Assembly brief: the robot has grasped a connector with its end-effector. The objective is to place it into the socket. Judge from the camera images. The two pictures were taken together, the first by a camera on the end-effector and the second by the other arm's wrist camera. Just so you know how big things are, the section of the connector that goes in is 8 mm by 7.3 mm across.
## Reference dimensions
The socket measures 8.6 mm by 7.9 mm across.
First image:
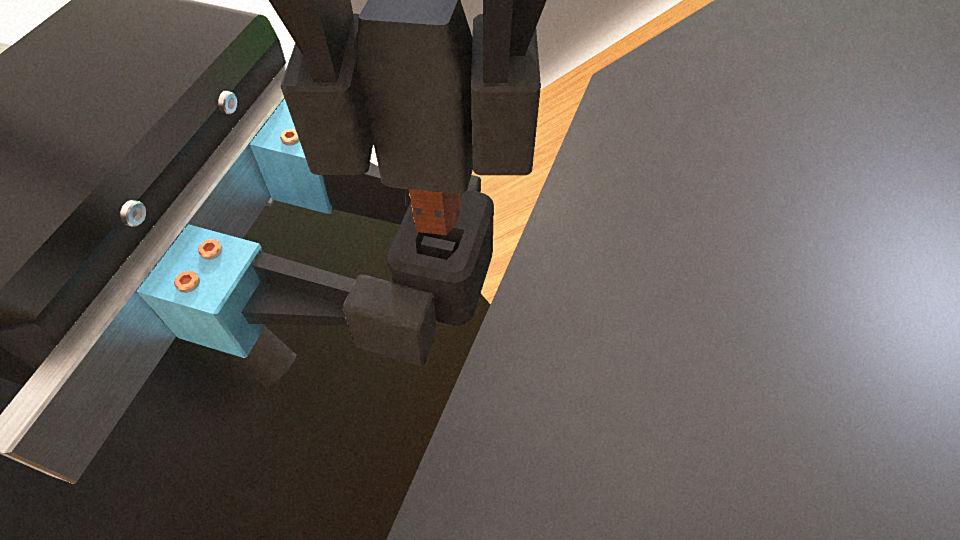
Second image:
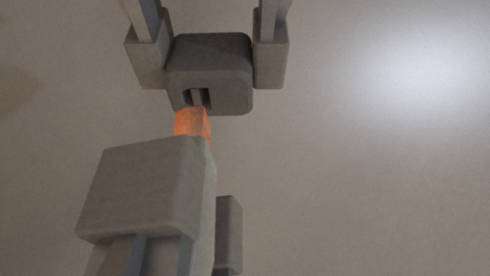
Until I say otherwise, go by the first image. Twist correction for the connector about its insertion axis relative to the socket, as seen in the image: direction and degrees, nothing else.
clockwise 5°
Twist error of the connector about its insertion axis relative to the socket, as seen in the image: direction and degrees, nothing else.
counterclockwise 5°
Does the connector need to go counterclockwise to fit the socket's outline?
No
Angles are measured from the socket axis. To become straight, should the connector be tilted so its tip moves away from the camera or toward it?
It should be tilted so its tip moves away from the camera.
